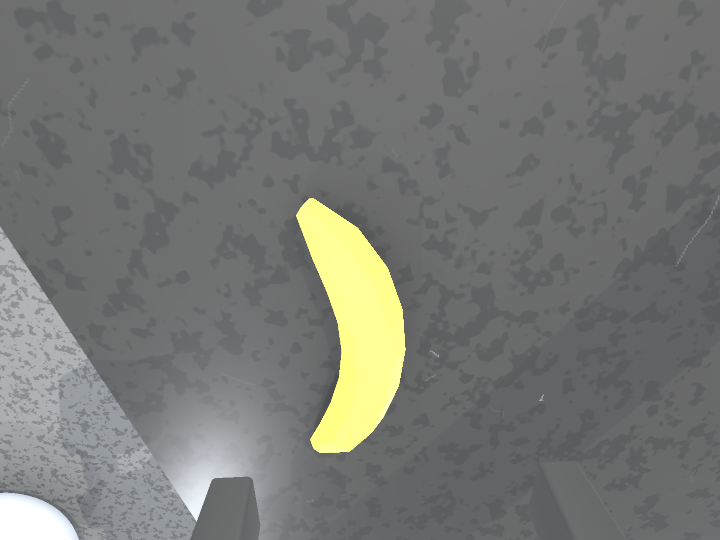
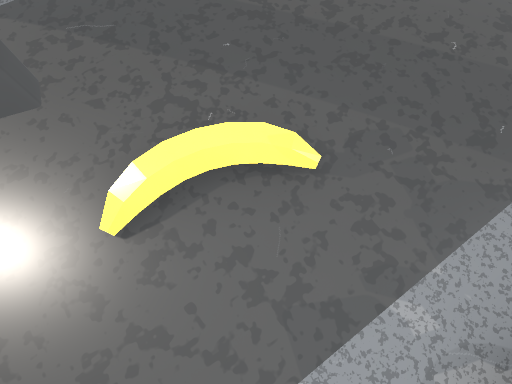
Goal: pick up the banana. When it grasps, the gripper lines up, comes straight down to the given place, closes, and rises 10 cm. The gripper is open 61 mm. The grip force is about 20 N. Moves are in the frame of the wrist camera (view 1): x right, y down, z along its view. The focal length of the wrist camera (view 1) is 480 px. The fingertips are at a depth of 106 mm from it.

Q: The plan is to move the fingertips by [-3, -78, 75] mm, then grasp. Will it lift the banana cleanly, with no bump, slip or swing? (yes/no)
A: no
